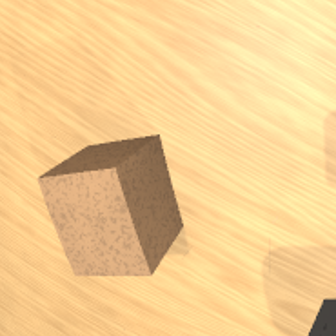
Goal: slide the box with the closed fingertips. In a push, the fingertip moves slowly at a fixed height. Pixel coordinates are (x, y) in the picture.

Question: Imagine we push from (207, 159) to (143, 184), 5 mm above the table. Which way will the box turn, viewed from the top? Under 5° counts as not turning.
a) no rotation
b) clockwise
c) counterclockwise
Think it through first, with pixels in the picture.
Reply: In the picture, it goes mostly left.
The center of mass is at (114, 204). Projected to the push's height, it's at (131, 189).
The push's line passes through the center of mass.
Pushing left, through the center of mass, slides it with almost no turn.
Answer: a
